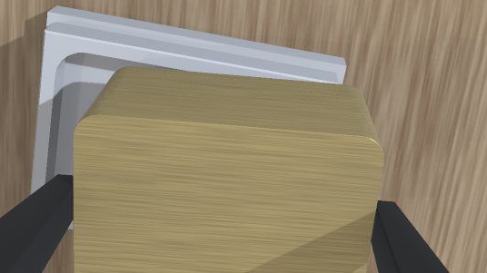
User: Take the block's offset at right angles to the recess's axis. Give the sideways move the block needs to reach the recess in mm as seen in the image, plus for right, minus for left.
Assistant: -12 mm

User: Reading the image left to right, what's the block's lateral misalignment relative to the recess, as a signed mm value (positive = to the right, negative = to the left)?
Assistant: +12 mm

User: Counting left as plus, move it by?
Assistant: 12 mm

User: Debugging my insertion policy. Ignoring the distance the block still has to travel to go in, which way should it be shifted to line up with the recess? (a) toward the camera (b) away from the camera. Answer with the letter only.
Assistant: b

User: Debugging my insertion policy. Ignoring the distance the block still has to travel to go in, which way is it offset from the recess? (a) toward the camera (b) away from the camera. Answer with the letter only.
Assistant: a

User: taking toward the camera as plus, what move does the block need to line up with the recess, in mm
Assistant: -6 mm

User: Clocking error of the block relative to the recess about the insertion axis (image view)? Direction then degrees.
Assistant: CCW 5 deg
